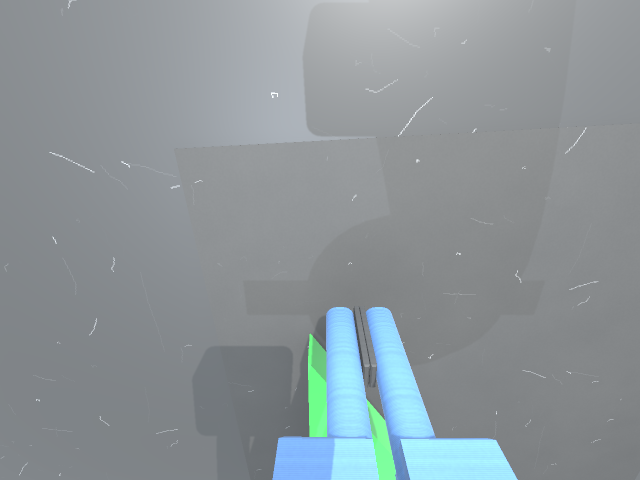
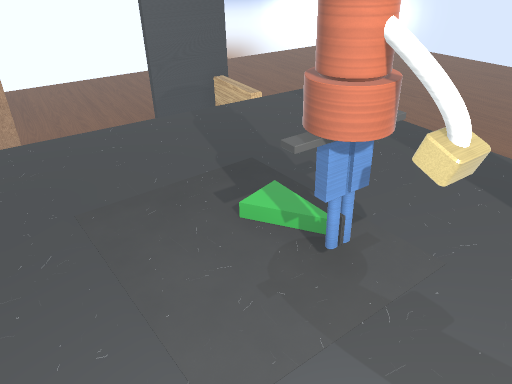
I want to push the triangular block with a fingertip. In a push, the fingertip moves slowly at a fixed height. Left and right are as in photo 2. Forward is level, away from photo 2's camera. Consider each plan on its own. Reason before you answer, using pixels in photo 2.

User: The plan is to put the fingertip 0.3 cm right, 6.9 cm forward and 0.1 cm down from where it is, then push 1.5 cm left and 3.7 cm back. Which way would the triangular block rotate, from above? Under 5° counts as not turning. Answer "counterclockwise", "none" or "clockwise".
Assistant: Center of mass: (282, 207)
Path: (329, 204) to (318, 224)
Looking along the push, its line passes 4.5 cm left of the center of mass.
Pushing on the left turns it clockwise.
Answer: clockwise

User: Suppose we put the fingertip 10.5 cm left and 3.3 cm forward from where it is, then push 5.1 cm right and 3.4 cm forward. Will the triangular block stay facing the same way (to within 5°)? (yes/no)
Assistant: Center of mass: (282, 207)
Path: (222, 225) to (274, 205)
Looking along the push, its line passes 0.2 cm left of the center of mass.
The fingertip meets that side 34° from head-on, so it slides along it, and the force ends up left of the center of mass.
That turns it clockwise.
Answer: no

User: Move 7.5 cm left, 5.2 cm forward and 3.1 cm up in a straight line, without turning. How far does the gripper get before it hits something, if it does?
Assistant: Path of the gripper's tip: (337, 243) to (252, 186)
Height above the table: 1.3 cm to 4.4 cm
Nothing is in the way.
Answer: All the way

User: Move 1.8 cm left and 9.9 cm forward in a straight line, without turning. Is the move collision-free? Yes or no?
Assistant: Path of the gripper's tip: (337, 243) to (305, 190)
Height above the table: 1.3 cm to 1.3 cm
After 2.1 cm, a finger hits the triangular block at (337, 220).
Answer: No

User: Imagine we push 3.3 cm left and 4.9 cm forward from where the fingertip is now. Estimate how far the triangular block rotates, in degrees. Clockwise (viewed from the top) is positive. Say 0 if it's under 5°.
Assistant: Center of mass: (282, 207)
Path: (337, 243) to (295, 214)
Looking along the push, its line passes 0.2 cm left of the center of mass.
The fingertip meets that side 56° from head-on, so it slides along it, and the force ends up right of the center of mass.
That turns it counterclockwise.
Answer: -19

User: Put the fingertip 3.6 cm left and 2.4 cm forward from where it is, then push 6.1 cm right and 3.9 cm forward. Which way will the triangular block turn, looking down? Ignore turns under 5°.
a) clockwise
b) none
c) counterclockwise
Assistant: Center of mass: (282, 207)
Path: (294, 229) to (351, 206)
Looking along the push, its line passes 4.3 cm right of the center of mass.
Pushing on the right turns it counterclockwise.
Answer: c

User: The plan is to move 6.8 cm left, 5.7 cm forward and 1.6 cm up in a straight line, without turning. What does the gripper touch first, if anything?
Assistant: Path of the gripper's tip: (337, 243) to (260, 197)
Height above the table: 1.3 cm to 2.8 cm
Nothing is in the way.
Answer: Nothing

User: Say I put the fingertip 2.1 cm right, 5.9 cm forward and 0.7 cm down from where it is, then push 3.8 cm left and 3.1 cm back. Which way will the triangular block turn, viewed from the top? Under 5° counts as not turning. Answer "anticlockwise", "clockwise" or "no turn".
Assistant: Center of mass: (282, 207)
Path: (347, 214) to (313, 232)
Looking along the push, its line passes 5.0 cm left of the center of mass.
Pushing on the left turns it clockwise.
Answer: clockwise
